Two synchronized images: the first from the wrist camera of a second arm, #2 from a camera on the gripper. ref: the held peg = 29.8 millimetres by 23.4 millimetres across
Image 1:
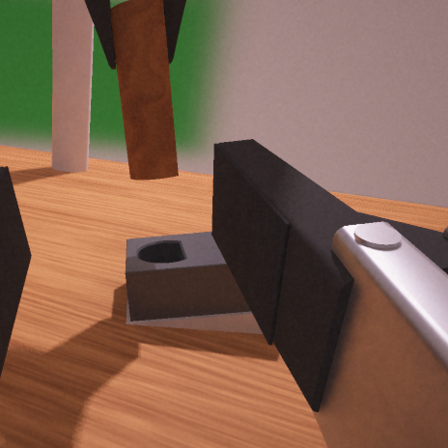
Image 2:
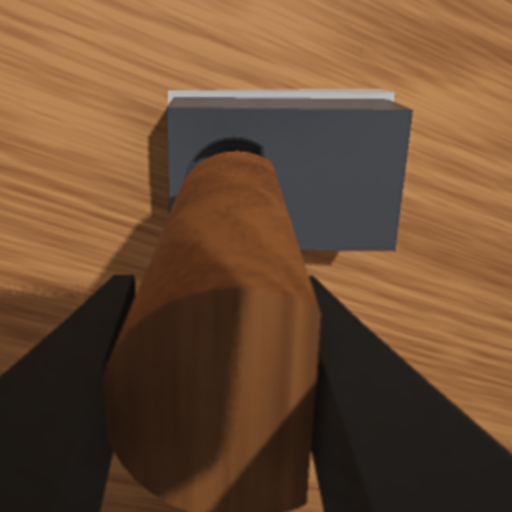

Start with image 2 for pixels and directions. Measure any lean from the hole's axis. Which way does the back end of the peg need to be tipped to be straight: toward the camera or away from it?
The back end needs to be tipped away from the camera.
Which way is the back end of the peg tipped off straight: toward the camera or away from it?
The back end is tipped toward the camera.
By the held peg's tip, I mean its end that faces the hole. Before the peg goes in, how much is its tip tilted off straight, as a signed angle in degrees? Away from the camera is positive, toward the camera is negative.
+3°
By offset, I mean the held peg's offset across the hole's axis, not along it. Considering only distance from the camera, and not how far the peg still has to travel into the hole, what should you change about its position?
Move it farther from the camera
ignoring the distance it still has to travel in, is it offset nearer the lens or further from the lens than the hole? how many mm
nearer the lens, 5.4 mm
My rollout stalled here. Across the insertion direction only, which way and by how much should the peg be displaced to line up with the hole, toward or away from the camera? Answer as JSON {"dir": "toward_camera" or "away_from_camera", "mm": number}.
{"dir": "away_from_camera", "mm": 5.4}
